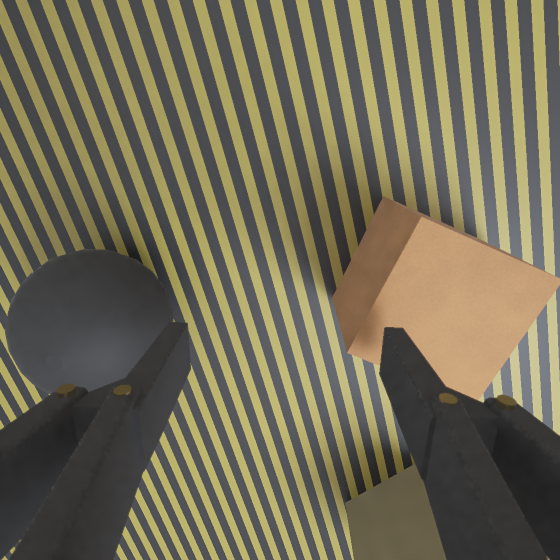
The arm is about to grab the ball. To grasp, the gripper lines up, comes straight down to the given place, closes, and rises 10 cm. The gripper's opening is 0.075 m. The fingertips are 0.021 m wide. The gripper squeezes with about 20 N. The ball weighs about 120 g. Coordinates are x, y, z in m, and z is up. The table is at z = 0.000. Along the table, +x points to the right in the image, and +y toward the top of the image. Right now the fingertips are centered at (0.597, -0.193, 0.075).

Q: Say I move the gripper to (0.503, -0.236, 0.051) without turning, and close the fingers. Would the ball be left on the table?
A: Yes

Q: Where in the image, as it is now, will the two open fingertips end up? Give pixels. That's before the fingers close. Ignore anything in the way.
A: (15, 398) and (168, 402)

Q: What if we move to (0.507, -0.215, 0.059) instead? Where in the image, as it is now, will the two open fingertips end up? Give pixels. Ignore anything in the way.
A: (2, 370) and (167, 374)

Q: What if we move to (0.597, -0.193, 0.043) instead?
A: (205, 313) and (366, 317)

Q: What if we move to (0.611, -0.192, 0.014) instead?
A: (241, 290) and (381, 293)
